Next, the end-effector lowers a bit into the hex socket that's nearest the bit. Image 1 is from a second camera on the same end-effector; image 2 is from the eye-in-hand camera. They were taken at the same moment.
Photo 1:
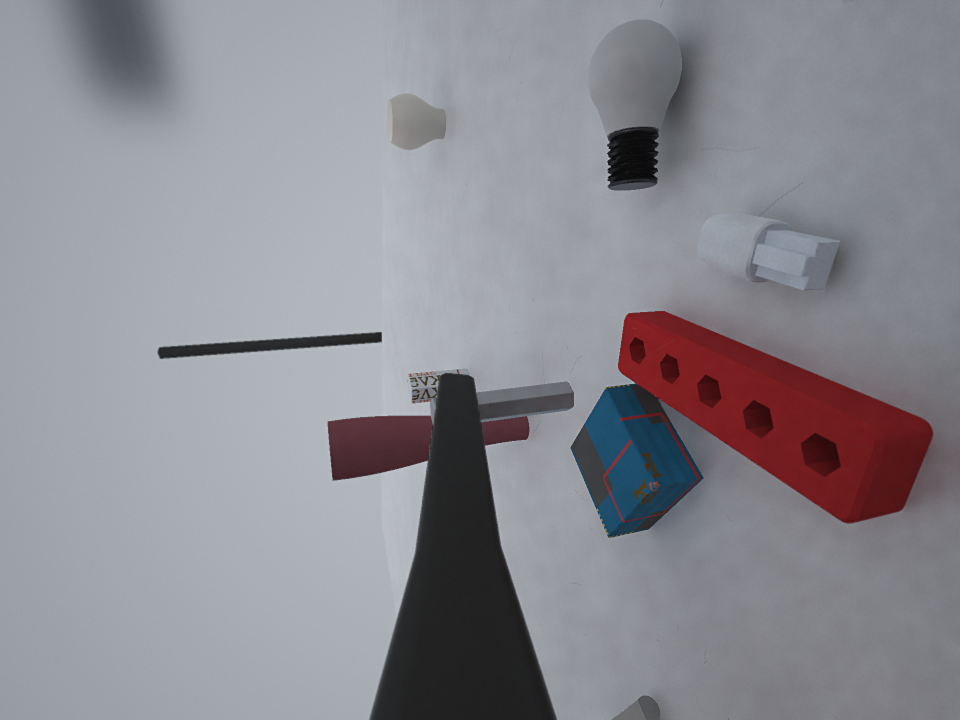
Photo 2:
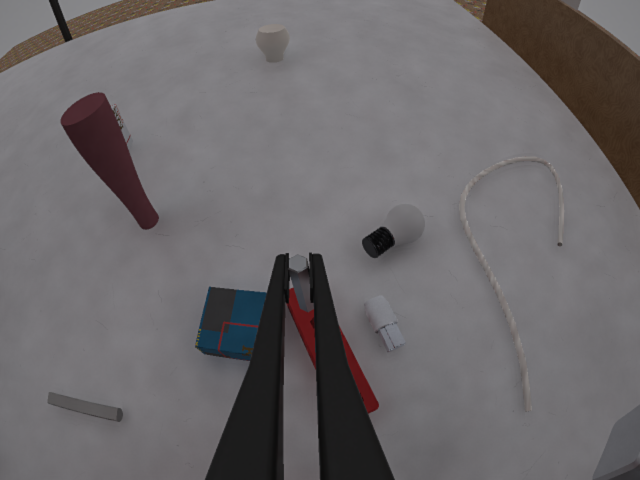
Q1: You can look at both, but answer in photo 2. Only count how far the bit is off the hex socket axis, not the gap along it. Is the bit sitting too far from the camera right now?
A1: No
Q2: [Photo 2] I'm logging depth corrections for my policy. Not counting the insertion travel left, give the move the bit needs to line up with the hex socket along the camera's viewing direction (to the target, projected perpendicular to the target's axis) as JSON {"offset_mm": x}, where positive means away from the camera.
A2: {"offset_mm": 2}
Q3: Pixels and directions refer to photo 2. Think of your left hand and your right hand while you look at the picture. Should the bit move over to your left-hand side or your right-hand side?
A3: It should move over to the right-hand side.
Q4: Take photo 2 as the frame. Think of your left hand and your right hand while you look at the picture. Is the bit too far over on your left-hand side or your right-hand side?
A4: It's too far over on the left-hand side.
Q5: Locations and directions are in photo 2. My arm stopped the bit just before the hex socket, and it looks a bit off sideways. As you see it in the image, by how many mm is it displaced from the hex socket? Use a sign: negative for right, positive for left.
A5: +5 mm
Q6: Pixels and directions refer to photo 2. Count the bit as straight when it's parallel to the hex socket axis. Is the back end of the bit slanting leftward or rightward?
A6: It slants leftward.
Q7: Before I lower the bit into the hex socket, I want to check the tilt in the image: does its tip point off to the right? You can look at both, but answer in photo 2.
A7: Yes
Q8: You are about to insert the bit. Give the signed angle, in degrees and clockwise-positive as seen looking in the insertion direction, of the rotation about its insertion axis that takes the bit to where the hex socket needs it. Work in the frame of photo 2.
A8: -22°
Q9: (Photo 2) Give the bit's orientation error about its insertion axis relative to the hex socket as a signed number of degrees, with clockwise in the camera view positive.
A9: 22°
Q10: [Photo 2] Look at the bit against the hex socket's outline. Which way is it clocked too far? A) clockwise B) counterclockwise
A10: A
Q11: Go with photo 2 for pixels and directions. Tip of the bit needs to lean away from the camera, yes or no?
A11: Yes
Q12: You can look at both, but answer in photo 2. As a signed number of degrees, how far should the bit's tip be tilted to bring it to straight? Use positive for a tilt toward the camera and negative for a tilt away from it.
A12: -2°
